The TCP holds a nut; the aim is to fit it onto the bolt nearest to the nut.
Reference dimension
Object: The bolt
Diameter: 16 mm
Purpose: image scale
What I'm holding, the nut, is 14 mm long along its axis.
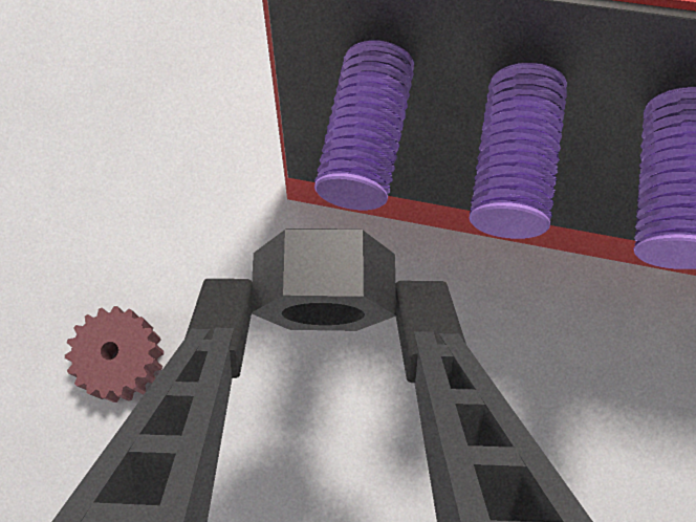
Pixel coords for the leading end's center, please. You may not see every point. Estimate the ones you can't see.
x=323, y=252
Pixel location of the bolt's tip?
x=350, y=195
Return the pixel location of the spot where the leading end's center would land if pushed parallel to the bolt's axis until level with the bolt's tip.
x=335, y=200
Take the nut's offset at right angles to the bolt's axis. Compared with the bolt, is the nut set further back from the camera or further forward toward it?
Further back
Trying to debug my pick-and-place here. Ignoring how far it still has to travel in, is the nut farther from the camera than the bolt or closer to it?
Farther
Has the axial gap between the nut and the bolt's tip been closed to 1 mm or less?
No
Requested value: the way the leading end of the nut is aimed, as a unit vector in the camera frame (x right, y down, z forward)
[0.04, -0.93, 0.35]
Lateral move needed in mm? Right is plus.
2.9 mm
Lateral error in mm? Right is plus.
-2.9 mm
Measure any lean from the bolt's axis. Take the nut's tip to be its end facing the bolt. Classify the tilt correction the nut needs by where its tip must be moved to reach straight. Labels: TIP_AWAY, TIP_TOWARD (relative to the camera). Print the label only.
TIP_TOWARD
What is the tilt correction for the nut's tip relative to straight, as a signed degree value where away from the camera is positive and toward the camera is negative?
-2.5°
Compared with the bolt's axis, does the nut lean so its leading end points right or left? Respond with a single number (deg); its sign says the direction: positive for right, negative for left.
-11.3
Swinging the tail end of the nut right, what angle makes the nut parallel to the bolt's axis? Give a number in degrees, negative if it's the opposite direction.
-11.3
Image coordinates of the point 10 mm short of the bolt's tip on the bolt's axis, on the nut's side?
x=340, y=239
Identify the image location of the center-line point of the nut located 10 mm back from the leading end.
x=323, y=297
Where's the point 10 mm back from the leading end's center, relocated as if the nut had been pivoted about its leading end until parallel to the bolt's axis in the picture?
x=313, y=297
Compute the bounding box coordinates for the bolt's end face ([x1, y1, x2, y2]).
[316, 178, 384, 210]
